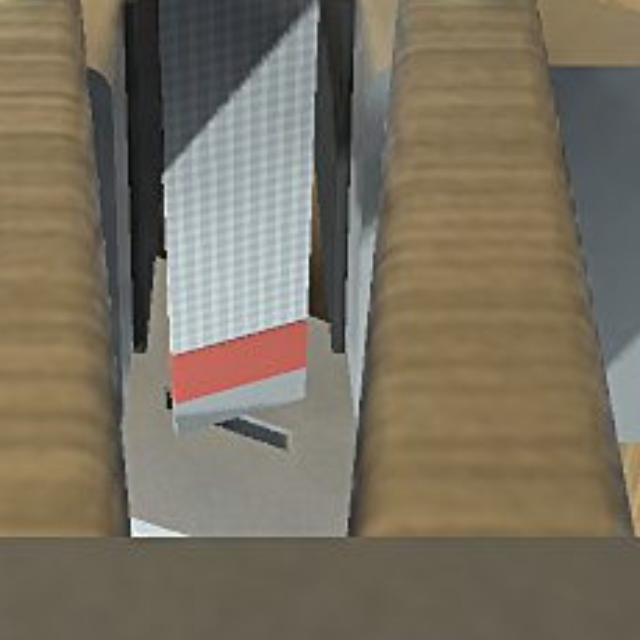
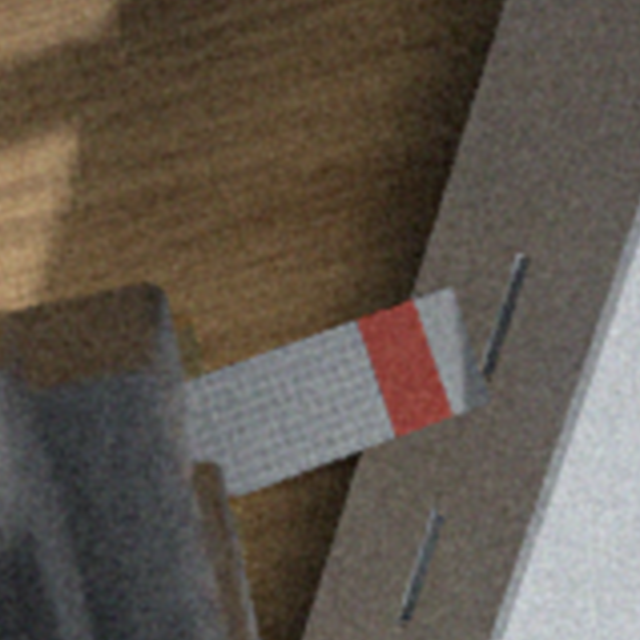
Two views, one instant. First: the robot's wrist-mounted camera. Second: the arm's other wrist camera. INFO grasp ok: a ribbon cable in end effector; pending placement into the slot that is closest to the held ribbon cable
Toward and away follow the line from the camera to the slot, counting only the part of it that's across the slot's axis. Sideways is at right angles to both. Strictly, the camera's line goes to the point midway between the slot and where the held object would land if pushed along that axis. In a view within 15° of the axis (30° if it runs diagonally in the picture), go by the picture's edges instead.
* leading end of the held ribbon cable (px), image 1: (239, 412)
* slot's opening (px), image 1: (230, 420)
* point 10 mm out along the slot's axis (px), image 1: (287, 354)
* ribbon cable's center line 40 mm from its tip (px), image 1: (239, 46)
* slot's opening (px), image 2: (503, 317)
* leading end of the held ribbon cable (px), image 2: (469, 343)
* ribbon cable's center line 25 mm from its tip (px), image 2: (229, 431)
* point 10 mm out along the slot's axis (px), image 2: (414, 301)
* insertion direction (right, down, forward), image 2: [0.94, 0.19, 0.27]
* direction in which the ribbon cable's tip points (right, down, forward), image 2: [0.94, -0.31, 0.16]
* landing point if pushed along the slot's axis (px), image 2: (517, 352)
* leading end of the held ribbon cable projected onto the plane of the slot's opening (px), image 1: (208, 447)
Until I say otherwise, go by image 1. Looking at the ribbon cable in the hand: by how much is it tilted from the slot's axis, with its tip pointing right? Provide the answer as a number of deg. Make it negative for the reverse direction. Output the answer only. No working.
24
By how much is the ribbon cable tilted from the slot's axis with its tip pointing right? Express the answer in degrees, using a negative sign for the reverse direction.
24
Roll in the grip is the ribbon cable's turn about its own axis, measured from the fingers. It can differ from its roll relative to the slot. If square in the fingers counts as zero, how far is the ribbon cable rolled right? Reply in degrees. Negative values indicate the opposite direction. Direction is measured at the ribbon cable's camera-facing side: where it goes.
20
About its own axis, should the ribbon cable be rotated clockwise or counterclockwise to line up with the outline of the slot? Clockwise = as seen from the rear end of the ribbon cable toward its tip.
clockwise
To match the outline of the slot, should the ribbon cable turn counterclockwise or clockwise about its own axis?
clockwise
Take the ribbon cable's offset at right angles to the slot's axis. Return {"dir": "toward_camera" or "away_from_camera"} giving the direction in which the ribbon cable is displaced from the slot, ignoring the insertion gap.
{"dir": "toward_camera"}
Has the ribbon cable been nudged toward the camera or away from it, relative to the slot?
Toward it
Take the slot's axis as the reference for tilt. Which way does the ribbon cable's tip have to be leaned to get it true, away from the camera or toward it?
Toward
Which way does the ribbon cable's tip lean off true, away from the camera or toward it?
Away
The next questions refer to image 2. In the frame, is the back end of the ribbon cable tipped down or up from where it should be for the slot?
down
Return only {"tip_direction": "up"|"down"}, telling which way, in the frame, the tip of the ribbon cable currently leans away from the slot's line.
{"tip_direction": "up"}
